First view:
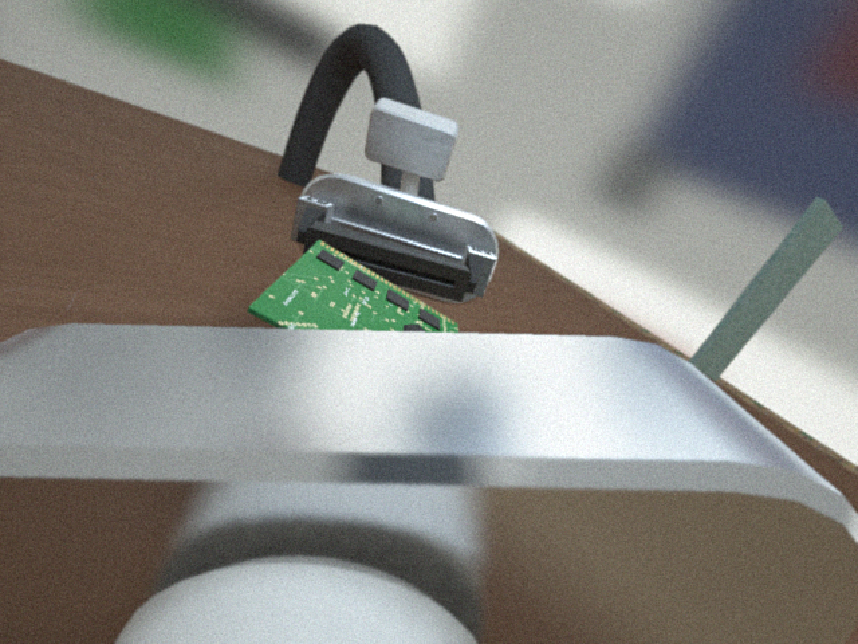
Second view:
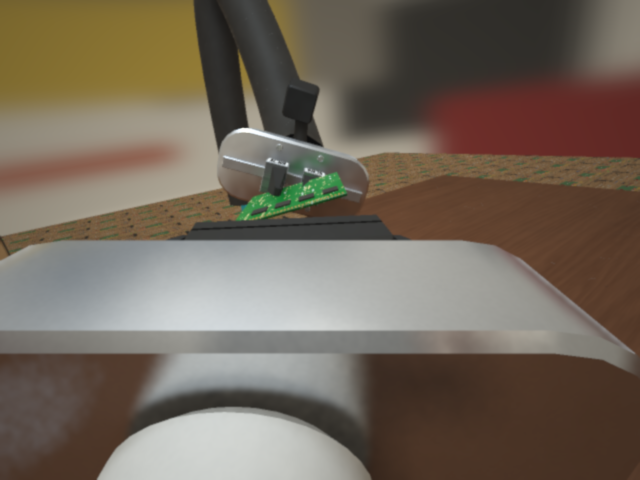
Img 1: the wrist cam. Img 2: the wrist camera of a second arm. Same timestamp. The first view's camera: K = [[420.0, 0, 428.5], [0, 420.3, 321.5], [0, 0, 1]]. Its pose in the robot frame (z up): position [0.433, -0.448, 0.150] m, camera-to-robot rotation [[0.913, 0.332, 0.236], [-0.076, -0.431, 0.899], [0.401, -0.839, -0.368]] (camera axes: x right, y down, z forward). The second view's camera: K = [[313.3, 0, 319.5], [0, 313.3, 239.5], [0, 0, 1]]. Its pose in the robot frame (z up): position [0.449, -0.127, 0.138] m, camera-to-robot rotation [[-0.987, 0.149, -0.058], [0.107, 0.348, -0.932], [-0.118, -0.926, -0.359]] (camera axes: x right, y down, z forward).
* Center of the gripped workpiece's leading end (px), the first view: [390, 284]
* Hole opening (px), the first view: [389, 266]
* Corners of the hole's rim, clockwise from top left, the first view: [321, 245], [454, 281], [452, 286], [319, 250]
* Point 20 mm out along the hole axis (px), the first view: [390, 277]
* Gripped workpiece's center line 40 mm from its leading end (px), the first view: [379, 325]
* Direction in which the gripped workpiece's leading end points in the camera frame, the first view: [0.00, -0.40, 0.91]
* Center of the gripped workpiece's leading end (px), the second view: [288, 211]
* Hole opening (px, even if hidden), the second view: [289, 234]
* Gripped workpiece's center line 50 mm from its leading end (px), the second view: [293, 191]
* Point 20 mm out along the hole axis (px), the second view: [288, 218]
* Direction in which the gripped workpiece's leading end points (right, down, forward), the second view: [0.03, 0.36, -0.93]
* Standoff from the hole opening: 30.5 mm
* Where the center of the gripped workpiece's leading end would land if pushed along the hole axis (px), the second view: [290, 234]
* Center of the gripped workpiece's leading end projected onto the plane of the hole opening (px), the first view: [388, 266]

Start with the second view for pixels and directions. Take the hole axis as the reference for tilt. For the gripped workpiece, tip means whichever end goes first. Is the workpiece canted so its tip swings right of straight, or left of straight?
Left

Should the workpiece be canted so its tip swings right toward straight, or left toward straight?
Right

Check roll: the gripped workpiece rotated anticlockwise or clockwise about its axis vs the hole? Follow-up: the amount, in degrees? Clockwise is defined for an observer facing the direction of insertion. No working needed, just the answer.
Clockwise, 16 degrees

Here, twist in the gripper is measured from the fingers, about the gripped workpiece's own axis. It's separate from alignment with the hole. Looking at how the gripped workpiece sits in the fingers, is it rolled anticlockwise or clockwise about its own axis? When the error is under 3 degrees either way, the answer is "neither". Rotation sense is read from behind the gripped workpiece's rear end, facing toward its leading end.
Clockwise

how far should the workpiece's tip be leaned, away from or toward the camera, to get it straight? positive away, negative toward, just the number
+4°

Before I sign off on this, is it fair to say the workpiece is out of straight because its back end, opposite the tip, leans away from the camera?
Yes
